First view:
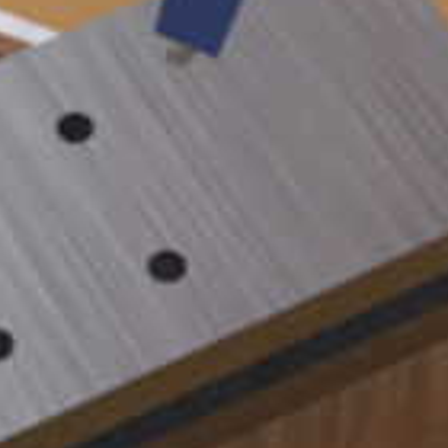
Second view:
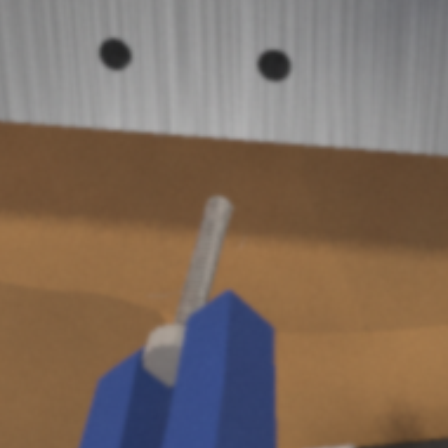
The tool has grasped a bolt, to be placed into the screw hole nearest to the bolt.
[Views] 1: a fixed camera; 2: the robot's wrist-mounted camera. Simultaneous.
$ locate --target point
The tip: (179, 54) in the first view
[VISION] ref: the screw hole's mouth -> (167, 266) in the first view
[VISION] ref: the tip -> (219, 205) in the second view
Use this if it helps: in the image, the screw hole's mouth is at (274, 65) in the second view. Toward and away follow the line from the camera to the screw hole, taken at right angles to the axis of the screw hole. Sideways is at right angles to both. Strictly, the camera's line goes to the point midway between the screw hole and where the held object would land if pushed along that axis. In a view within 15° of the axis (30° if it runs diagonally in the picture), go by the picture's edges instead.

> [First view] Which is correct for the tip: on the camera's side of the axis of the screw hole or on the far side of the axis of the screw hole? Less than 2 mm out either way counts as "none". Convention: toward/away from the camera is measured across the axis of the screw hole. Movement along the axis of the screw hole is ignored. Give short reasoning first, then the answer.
The first view: tip at (179, 54), screw hole at (167, 266)
The second view: tip at (219, 205), screw hole at (274, 65)
Let g be the gap along the axis, d the offset away from the first view's camera, and s the offset to the right in the first view
s ≈ 0.7 mm
In the first view it looks 21.6 mm out along the axis: 0.56 g + 0.83 d = 21.6
In the second view it looks 16.4 mm out along the axis: 0.44 g - 0.89 d + 0.12 s = 16.4
Solving: g = 37.9 mm, d = 0.4 mm
Final answer: none
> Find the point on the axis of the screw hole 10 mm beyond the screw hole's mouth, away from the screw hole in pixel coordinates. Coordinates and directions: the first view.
(168, 213)
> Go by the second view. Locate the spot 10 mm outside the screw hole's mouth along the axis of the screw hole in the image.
(260, 98)
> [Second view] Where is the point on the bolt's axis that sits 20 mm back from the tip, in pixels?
(183, 339)
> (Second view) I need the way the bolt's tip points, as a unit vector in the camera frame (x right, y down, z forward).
[0.18, -0.81, 0.57]
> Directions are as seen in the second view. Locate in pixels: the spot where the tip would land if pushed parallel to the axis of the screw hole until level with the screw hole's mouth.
(279, 66)
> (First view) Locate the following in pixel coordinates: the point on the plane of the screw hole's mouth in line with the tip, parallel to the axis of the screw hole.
(173, 264)
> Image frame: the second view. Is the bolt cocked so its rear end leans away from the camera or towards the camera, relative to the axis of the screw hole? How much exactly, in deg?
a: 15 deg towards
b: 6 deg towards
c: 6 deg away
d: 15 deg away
d
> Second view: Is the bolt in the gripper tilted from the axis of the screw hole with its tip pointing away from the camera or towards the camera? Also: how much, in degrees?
Towards, 15 deg
